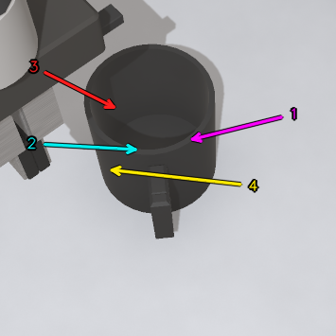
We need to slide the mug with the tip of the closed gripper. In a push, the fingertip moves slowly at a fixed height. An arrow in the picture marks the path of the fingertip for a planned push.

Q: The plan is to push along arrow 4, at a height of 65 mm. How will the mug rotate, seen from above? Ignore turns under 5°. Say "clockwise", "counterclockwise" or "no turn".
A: clockwise

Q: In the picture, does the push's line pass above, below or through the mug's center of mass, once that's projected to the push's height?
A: Below it

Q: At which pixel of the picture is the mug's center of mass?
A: (155, 144)
